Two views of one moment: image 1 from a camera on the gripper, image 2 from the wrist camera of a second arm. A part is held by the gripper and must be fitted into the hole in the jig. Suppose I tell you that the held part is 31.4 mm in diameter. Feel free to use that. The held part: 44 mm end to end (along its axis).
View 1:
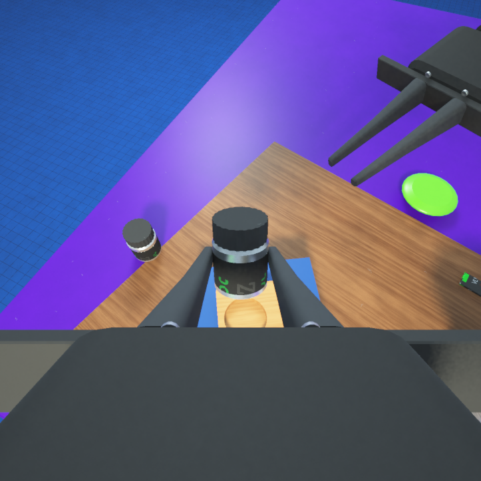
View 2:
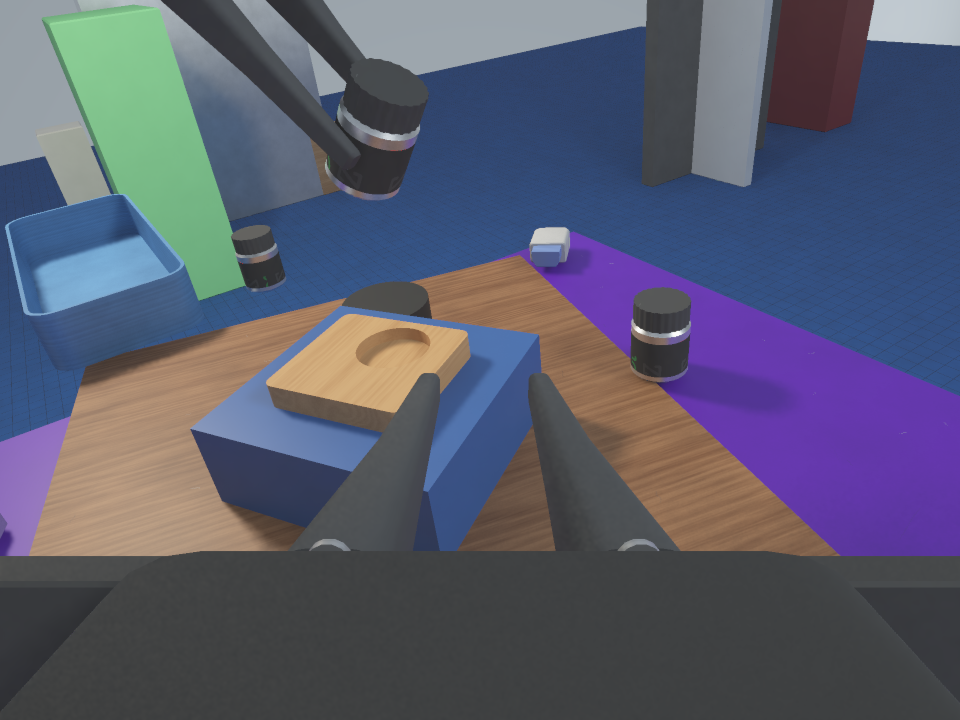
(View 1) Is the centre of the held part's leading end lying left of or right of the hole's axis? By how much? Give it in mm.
4.1 mm left

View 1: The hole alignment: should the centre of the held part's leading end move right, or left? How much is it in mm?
4.1 mm right

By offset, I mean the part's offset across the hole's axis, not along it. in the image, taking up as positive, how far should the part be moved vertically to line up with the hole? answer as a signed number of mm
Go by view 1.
+1.4 mm

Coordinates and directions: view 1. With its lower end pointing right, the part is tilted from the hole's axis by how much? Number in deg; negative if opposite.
1

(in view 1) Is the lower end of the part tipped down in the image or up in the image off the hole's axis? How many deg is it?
31 deg down
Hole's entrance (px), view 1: (245, 317)
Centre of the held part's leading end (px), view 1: (240, 284)
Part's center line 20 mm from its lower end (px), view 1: (240, 256)
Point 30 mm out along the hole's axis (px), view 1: (246, 307)
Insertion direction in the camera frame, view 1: [0.00, 0.49, 0.87]
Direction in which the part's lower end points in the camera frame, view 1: [0.01, 0.87, 0.49]
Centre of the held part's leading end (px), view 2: (362, 178)
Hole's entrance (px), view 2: (393, 347)
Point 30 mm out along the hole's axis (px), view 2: (381, 290)
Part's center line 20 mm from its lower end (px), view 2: (374, 137)
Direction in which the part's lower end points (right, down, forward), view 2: [-0.36, 0.61, 0.71]
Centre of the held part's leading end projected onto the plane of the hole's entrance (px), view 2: (395, 342)
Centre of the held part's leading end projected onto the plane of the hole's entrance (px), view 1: (240, 319)
